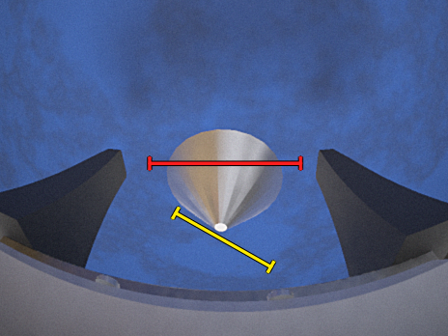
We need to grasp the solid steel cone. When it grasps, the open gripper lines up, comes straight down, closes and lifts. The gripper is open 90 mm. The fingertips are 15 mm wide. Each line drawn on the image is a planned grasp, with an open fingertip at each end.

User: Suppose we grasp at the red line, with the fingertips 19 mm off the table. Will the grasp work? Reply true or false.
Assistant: false
